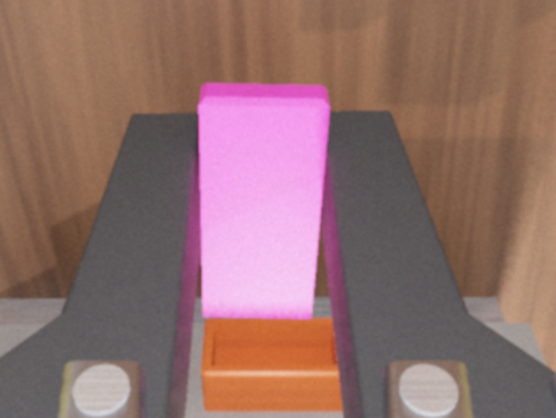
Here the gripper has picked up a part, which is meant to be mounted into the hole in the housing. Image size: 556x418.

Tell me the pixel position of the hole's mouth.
(273, 343)

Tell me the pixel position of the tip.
(256, 309)

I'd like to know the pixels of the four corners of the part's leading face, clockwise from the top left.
(209, 299), (303, 302), (305, 318), (208, 316)

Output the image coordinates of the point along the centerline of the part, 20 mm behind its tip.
(260, 201)

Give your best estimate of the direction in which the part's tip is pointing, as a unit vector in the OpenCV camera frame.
[-0.01, 0.85, 0.52]

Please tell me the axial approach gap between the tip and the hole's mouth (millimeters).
9.5 mm

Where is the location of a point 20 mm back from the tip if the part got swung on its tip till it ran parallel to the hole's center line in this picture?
(254, 202)

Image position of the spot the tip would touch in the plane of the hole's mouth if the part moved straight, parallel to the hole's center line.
(257, 353)

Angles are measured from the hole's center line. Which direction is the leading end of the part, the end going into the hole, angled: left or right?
left

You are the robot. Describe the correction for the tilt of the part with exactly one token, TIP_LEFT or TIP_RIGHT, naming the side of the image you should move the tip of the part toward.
TIP_RIGHT

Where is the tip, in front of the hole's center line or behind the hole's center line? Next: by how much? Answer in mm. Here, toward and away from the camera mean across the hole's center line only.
In front, 1.9 mm

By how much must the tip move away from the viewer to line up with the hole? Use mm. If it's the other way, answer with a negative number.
1.9

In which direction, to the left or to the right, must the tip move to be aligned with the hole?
Right

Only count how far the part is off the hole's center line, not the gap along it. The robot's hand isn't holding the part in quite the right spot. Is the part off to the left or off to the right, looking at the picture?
It's off to the left.

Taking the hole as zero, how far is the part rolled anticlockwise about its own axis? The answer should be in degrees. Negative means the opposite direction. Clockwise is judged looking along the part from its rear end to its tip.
0
